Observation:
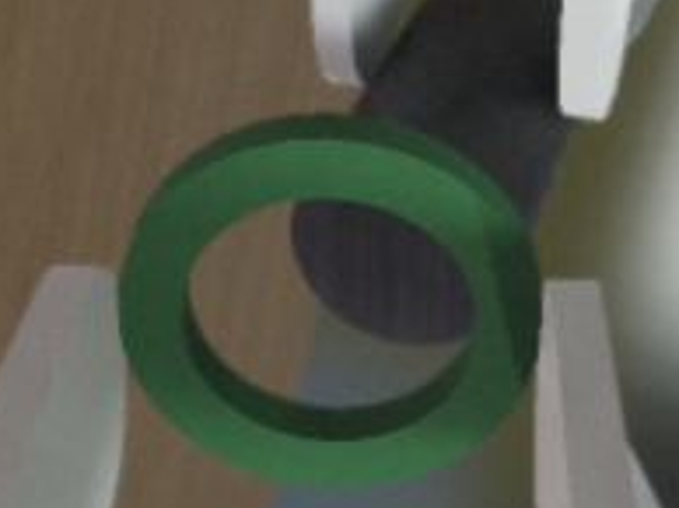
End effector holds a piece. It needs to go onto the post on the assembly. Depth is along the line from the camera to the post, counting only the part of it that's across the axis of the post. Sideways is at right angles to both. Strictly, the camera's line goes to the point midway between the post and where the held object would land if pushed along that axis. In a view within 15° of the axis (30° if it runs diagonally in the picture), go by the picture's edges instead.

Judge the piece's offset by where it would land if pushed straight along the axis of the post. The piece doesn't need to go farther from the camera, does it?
Yes, it does.

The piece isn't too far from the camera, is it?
No, it isn't.

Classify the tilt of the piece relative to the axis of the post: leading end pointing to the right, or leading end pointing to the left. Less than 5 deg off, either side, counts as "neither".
Left

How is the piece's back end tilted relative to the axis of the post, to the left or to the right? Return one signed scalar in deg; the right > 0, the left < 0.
12

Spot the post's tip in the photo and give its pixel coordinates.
[401, 249]

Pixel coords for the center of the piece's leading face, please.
[333, 293]

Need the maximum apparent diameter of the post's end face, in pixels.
234 px

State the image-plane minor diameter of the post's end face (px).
189 px

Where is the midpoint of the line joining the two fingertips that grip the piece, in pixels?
[331, 332]

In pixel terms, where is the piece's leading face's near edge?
[414, 127]

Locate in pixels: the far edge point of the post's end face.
[358, 329]

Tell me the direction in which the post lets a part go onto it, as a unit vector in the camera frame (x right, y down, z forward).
[0.25, -0.52, 0.81]

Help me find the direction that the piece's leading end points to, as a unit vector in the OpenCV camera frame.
[0.02, -0.54, 0.84]

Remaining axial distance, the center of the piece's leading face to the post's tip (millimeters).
11.9 mm

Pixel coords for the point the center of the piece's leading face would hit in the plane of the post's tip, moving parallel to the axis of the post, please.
[377, 213]

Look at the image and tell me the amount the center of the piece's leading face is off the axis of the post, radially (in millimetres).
3.7 mm
